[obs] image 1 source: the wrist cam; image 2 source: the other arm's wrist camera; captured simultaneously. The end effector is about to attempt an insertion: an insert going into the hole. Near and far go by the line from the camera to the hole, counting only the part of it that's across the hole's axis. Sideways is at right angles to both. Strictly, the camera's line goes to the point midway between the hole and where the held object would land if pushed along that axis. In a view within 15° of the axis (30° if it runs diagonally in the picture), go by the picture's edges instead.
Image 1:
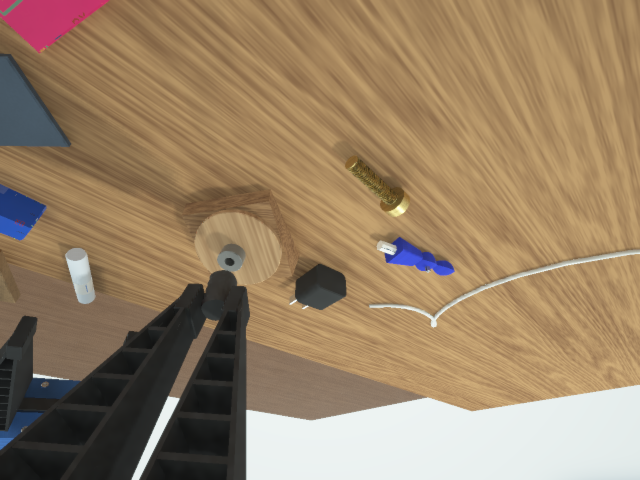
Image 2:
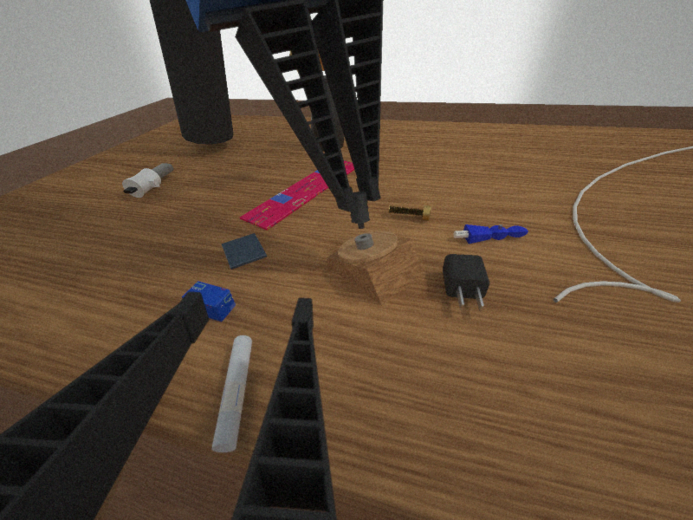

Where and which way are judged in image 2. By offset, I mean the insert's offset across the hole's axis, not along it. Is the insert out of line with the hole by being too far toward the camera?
Yes
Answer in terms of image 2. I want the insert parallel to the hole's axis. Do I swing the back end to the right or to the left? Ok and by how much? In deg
left, 8°
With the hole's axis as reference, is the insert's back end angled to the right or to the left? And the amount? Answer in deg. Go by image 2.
right, 8°
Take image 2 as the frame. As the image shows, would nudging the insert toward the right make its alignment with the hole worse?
Yes
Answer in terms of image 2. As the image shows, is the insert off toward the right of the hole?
Yes
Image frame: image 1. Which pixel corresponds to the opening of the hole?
[229, 261]
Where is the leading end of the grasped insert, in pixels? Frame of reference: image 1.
[225, 274]
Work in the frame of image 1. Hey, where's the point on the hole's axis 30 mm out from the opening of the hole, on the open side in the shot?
[210, 298]
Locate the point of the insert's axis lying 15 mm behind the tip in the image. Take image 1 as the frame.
[220, 292]
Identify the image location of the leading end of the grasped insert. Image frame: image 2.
[361, 228]
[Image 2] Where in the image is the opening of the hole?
[362, 237]
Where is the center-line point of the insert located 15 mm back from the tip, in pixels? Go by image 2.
[359, 209]
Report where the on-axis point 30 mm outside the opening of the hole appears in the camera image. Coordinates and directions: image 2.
[352, 201]
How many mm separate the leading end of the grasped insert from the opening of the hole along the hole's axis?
8.4 mm
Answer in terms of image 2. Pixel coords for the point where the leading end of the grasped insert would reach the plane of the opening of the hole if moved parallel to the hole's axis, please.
[364, 237]
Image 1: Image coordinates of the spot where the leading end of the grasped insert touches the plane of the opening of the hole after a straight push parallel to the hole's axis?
[229, 265]
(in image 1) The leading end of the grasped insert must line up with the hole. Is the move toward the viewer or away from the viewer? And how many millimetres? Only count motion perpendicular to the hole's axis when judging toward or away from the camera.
toward, 2.0 mm
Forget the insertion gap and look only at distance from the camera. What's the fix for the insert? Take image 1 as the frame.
Move it toward the camera.
